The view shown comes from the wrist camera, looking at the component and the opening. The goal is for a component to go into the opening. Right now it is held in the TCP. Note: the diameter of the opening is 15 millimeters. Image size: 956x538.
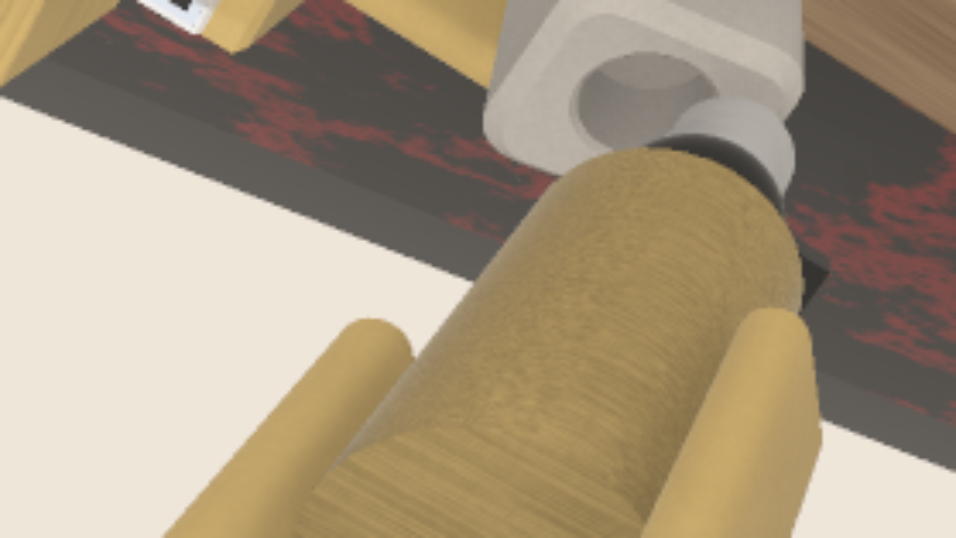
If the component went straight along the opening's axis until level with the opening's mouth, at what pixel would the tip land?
(737, 132)
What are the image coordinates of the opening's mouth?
(646, 110)
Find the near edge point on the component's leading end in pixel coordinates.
(743, 98)
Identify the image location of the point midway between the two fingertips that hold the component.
(588, 384)
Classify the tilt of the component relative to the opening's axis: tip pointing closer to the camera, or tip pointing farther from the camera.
Farther
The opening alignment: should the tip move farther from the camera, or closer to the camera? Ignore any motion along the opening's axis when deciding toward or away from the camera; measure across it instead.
Closer
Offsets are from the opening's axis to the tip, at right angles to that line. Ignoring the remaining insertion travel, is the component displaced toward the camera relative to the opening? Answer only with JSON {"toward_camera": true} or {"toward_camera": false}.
{"toward_camera": false}
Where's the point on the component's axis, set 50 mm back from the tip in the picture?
(584, 409)
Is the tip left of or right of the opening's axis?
Right
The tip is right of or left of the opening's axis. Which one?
Right
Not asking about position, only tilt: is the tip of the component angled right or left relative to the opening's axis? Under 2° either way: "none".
Right
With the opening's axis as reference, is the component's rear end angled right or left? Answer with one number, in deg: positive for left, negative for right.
15
